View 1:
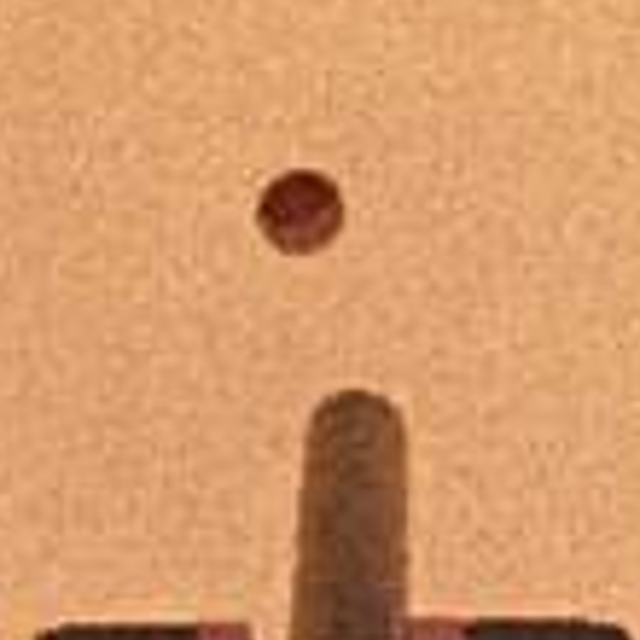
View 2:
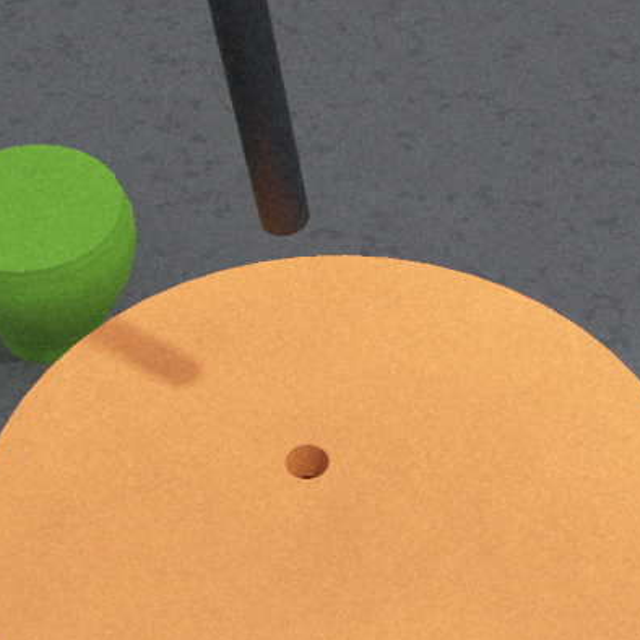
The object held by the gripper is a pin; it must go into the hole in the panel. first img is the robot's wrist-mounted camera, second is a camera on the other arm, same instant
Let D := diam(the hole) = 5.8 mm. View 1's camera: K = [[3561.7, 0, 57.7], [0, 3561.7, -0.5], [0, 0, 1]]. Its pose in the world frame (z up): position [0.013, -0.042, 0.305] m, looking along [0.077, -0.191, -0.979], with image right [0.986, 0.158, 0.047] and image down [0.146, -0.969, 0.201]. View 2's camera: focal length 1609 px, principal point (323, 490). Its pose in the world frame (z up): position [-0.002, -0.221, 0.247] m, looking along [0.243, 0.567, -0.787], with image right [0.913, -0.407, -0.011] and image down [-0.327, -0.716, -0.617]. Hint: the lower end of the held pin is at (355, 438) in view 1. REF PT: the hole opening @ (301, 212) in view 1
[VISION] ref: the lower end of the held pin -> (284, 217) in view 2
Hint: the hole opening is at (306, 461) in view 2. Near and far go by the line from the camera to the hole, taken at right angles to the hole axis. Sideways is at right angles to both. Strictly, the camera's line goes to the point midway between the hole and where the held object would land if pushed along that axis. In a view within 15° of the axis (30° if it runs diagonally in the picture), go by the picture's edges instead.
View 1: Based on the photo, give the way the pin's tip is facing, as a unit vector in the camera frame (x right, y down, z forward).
[0.09, -0.19, 0.98]

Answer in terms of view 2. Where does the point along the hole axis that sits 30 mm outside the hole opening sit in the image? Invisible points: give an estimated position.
(301, 298)

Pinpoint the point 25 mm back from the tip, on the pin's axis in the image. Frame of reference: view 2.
(245, 37)

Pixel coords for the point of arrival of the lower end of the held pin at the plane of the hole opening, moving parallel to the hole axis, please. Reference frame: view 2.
(294, 470)

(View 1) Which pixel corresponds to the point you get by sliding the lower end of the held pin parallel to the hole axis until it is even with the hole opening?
(268, 219)

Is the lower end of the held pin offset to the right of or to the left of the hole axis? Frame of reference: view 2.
left

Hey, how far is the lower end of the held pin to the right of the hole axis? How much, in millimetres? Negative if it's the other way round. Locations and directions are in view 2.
-1.6

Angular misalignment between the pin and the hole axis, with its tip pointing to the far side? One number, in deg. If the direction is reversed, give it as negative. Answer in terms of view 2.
4

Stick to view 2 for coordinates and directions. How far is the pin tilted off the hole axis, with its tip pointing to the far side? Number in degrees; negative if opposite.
4

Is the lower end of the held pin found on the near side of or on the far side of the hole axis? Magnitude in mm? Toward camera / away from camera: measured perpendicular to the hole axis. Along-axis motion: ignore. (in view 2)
near side, 1.5 mm

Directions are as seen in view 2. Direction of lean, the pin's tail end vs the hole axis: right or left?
left

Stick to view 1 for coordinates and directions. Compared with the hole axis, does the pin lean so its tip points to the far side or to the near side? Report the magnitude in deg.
far side, 4 deg

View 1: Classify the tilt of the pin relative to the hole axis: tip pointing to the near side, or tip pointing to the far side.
far side
